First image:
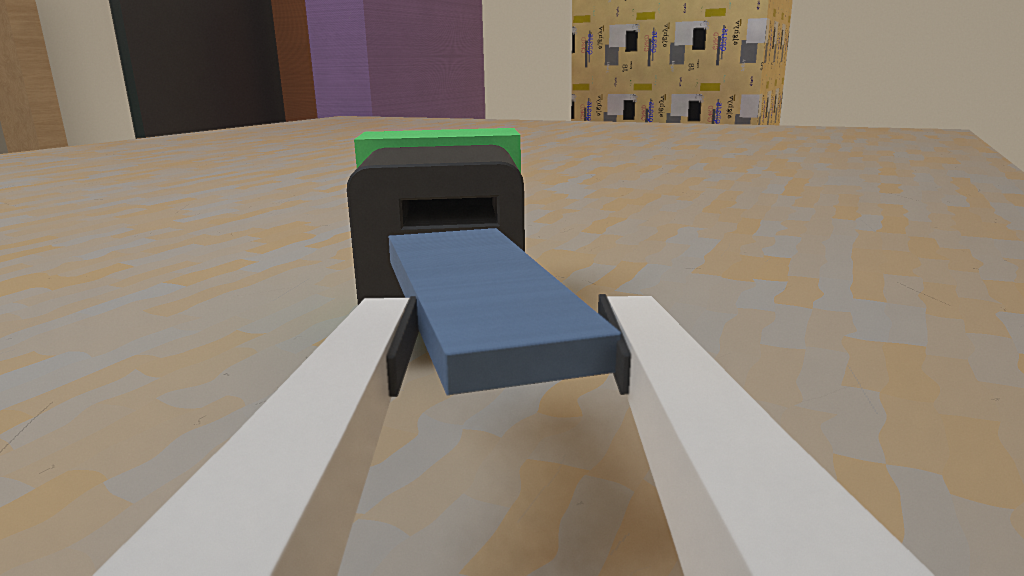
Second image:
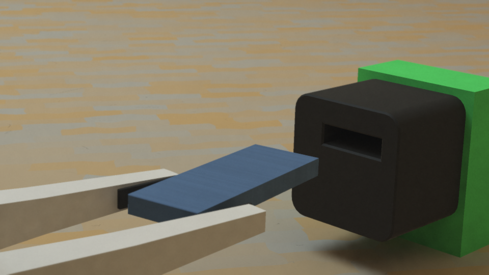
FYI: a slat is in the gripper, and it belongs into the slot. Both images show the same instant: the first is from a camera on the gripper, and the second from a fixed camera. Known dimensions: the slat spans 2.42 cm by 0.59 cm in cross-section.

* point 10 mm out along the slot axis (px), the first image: (449, 220)
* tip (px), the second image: (286, 159)
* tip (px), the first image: (443, 244)
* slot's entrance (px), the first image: (450, 212)

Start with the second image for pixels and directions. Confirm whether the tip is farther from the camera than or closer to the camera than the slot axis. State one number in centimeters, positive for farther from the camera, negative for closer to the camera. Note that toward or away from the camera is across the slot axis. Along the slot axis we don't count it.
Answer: 0.1

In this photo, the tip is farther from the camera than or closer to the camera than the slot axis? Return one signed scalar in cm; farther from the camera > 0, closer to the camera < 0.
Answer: 0.1
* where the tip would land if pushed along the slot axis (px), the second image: (348, 142)
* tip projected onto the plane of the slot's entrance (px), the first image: (445, 214)
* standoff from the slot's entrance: 3.2 cm
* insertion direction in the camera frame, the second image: [0.70, -0.17, 0.69]
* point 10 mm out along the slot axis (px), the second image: (332, 146)
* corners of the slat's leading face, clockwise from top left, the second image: (255, 144), (319, 157), (318, 175), (254, 161)
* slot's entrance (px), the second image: (351, 141)

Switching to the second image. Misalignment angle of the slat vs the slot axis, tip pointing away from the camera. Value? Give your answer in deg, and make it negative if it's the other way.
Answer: 11

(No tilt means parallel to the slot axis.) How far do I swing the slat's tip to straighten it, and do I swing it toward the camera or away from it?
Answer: 11°, toward the camera

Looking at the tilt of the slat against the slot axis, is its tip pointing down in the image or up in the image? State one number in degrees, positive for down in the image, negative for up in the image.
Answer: -4
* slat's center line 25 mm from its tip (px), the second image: (245, 177)
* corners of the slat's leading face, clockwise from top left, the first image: (388, 235), (495, 227), (496, 253), (390, 261)

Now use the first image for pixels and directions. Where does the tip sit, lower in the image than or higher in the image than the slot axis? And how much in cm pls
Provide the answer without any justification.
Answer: 0.0 cm

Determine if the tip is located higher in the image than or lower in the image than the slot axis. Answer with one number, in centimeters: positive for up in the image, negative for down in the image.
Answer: 0.0
